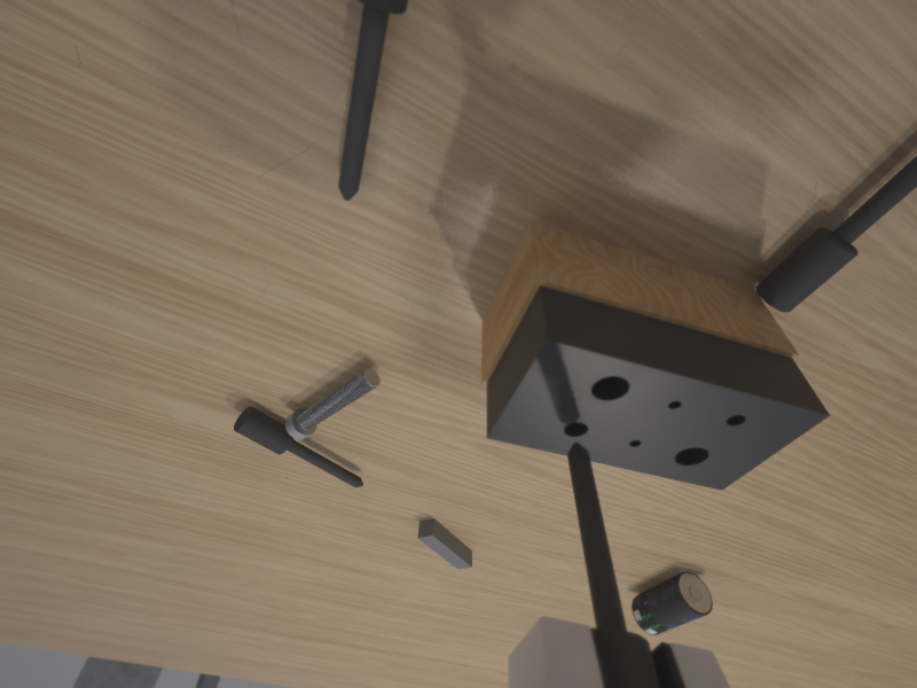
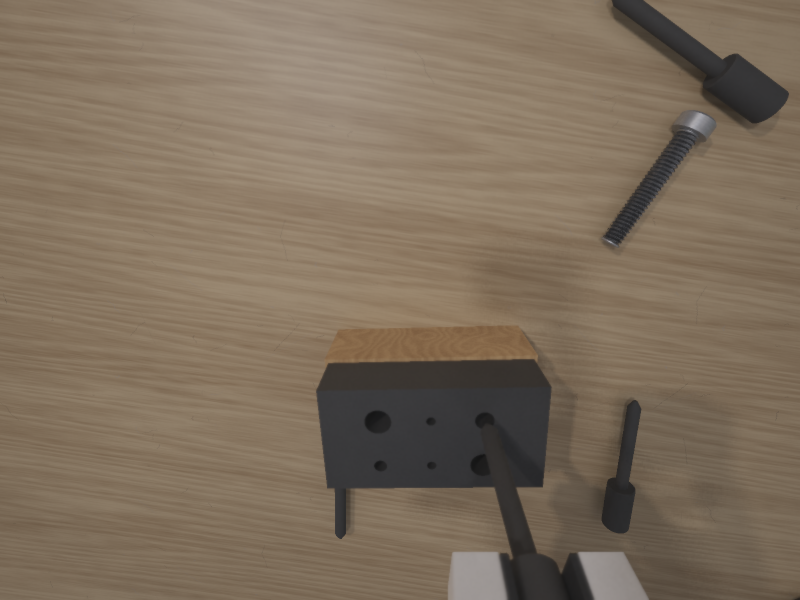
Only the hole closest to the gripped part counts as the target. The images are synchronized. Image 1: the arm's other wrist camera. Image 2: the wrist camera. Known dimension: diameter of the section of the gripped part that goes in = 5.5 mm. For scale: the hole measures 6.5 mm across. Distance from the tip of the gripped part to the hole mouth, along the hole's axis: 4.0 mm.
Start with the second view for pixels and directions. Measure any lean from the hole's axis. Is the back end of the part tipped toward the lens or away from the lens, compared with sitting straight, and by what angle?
Away from the lens, 5°

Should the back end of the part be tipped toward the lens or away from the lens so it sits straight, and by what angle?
Toward the lens, 5°

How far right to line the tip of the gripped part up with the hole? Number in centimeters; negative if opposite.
0.0

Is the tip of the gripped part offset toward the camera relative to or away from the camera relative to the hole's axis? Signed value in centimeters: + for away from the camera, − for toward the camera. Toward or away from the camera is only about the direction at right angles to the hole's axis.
-0.1

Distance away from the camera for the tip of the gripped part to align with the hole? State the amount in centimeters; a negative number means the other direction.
0.1
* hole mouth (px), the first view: [576, 429]
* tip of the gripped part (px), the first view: [576, 444]
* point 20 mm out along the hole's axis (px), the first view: [587, 499]
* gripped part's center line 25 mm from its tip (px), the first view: [593, 534]
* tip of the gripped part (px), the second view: [487, 425]
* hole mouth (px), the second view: [484, 420]
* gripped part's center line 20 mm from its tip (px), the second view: [501, 474]
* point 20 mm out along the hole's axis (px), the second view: [496, 462]
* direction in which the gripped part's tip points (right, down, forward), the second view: [0.00, -0.39, 0.92]
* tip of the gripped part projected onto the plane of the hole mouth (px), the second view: [485, 418]
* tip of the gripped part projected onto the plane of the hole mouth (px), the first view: [574, 431]

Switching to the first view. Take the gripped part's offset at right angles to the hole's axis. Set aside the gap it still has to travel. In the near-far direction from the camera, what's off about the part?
It's too far from the camera.
